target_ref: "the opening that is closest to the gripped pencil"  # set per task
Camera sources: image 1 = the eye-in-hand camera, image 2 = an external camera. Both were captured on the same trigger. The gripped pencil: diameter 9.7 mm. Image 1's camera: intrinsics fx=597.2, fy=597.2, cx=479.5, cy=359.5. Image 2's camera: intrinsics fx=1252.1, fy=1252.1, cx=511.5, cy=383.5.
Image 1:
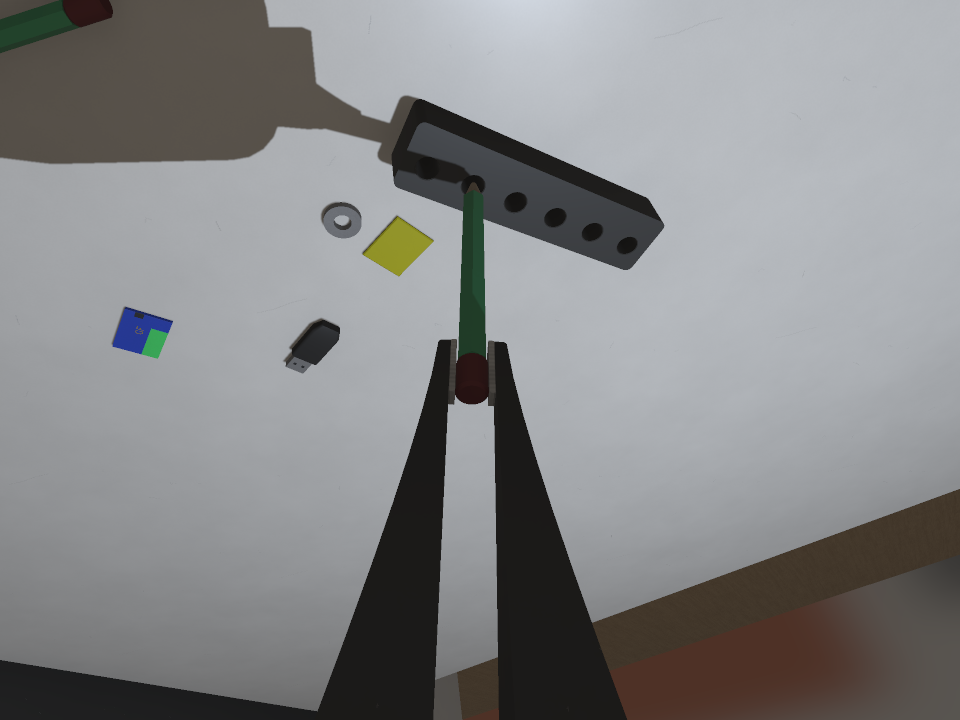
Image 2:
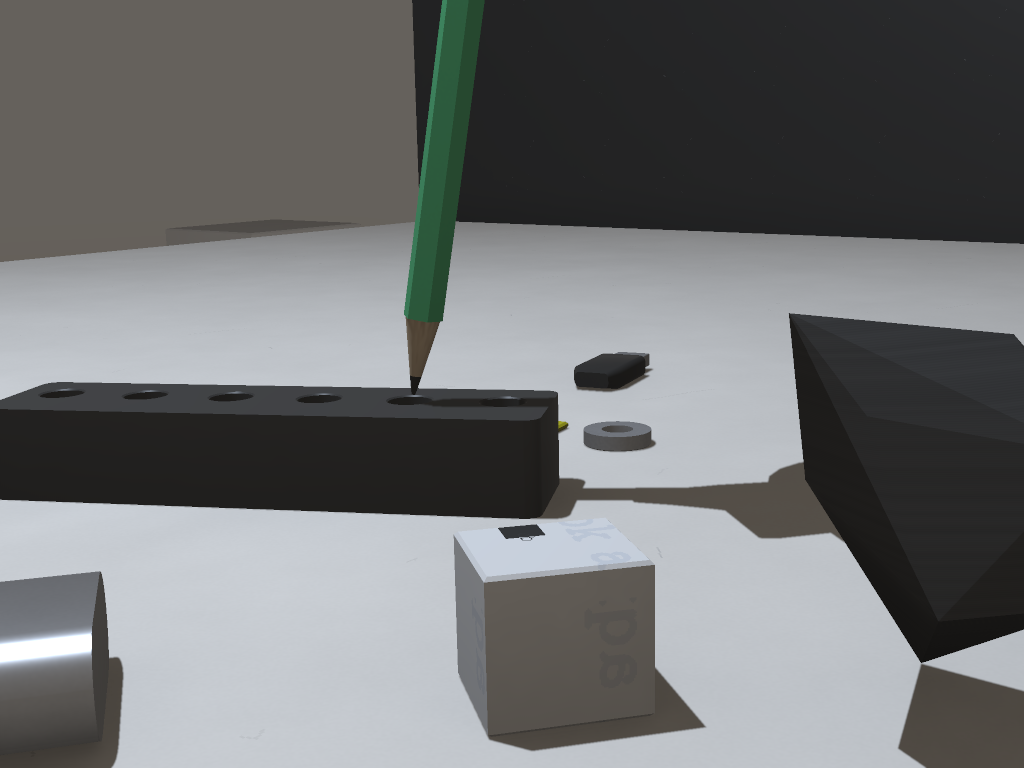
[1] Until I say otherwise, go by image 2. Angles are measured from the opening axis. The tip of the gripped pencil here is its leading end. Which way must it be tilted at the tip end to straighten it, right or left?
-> right
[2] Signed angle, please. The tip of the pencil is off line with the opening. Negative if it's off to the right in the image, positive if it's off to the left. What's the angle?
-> 9.0°
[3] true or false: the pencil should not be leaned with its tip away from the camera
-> true
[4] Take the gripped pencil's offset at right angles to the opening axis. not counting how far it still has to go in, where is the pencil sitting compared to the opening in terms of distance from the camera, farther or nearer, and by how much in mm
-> nearer, 4.0 mm
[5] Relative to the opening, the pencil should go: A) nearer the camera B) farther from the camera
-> B
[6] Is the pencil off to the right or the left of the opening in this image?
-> The right
